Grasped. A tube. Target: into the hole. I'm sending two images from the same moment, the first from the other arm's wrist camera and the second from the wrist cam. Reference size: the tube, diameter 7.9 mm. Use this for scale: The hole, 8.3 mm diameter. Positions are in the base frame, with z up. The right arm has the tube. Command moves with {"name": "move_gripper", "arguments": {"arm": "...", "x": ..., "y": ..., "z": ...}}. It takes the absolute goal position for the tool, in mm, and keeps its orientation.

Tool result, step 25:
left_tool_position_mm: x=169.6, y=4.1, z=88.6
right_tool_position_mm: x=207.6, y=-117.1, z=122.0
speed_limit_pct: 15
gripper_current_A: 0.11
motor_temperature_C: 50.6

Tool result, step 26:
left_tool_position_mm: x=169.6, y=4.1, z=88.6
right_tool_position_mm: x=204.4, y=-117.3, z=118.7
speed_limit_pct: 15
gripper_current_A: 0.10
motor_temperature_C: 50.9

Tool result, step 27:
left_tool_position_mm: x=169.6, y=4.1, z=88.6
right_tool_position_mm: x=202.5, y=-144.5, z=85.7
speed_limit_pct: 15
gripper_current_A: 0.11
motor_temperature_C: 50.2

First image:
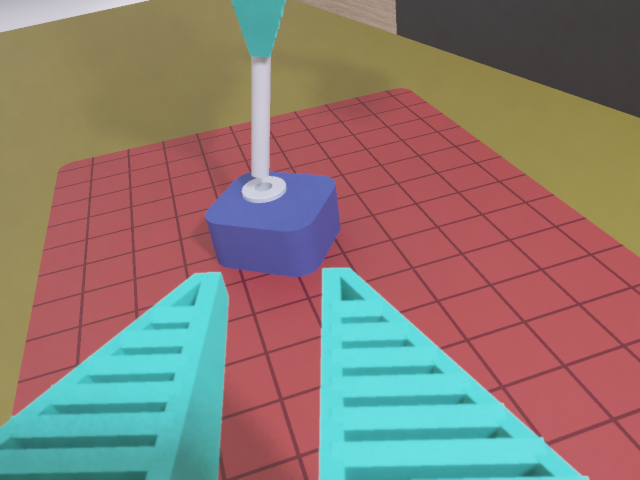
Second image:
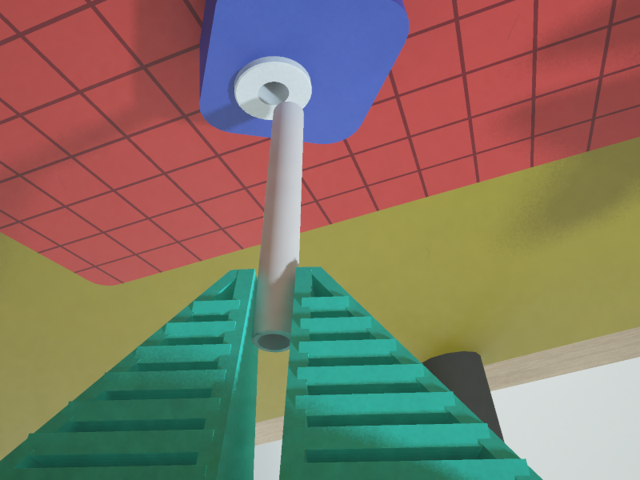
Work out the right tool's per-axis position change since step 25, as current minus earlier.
x=-5.1, y=-27.4, z=-36.3
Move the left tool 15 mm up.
{"name": "move_gripper", "arguments": {"arm": "left", "x": 169.6, "y": 4.1, "z": 103.6}}
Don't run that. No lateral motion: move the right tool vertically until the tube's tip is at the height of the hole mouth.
{"name": "move_gripper", "arguments": {"arm": "right", "x": 202.5, "y": -144.5, "z": 77.6}}
